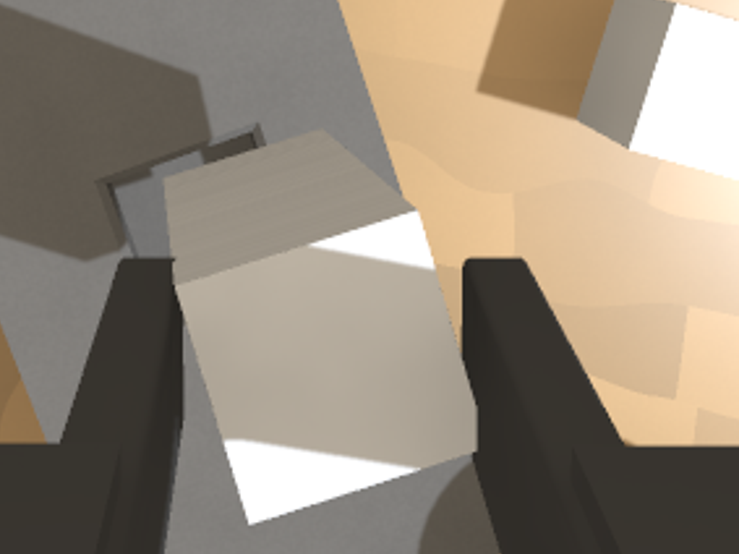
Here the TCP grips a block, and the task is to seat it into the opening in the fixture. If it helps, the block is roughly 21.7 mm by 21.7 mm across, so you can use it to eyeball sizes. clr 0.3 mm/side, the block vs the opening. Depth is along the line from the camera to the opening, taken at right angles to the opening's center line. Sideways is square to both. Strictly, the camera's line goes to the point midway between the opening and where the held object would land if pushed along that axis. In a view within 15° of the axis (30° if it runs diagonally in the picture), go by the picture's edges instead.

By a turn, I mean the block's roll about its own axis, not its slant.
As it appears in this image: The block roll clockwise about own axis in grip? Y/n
no

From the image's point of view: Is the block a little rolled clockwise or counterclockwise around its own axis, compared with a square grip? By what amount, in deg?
counterclockwise, 17°

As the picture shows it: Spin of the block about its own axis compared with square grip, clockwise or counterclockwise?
counterclockwise

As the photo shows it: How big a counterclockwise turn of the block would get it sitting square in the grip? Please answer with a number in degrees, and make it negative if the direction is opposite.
-17
